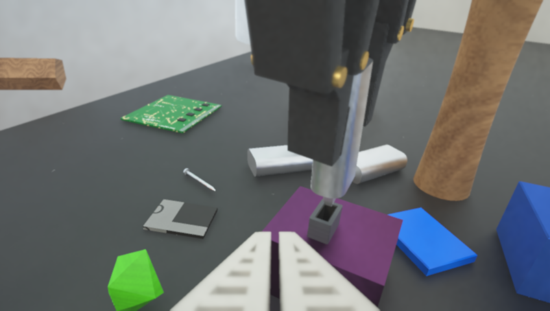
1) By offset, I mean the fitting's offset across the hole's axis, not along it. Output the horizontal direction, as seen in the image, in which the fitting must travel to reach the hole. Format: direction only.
left
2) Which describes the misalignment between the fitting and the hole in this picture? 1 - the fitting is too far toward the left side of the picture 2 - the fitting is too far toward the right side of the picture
2
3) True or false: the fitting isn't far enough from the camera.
False
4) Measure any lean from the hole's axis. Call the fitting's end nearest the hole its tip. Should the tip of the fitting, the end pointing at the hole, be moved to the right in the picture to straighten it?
No
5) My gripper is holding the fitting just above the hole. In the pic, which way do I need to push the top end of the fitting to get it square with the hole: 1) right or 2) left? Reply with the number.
1
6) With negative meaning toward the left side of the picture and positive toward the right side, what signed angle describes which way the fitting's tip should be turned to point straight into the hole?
-3°
